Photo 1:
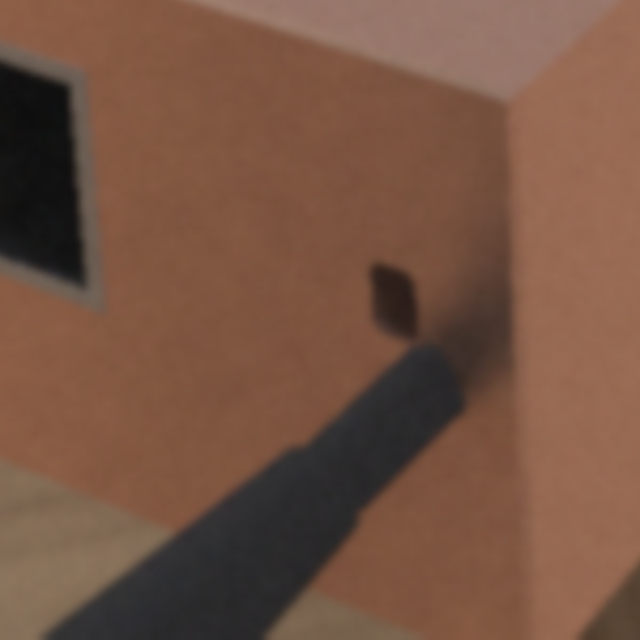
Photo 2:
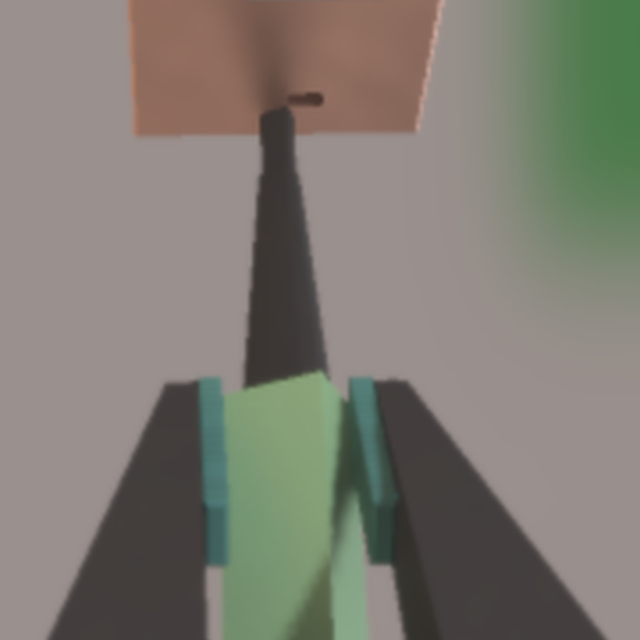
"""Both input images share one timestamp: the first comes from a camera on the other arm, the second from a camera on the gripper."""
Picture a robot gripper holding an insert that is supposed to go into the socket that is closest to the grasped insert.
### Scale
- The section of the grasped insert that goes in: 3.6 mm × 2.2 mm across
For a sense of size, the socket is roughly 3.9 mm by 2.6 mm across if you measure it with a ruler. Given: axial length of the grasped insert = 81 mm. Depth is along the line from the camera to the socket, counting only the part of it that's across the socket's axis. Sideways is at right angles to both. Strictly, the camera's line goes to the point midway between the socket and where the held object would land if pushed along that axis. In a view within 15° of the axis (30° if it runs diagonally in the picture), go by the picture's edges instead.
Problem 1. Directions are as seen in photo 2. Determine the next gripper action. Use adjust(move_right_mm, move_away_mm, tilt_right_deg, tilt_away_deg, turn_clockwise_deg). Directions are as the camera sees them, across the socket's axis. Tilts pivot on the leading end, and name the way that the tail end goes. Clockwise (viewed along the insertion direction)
adjust(3.2, -2.2, 1, 3, 27)

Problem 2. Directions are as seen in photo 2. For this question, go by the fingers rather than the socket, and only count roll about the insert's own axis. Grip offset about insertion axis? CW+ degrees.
-27°

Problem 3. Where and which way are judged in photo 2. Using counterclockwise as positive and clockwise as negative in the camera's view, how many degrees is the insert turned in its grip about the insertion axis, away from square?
+27°
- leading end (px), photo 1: (438, 377)
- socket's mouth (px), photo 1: (394, 302)
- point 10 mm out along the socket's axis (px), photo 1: (264, 427)
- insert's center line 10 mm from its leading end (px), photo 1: (302, 507)
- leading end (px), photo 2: (276, 115)
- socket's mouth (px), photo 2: (305, 100)
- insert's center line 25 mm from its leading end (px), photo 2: (283, 309)
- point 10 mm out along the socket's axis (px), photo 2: (311, 176)
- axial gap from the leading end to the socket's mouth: 0.2 mm
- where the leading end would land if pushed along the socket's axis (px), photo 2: (276, 113)
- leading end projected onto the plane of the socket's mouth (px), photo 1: (441, 375)
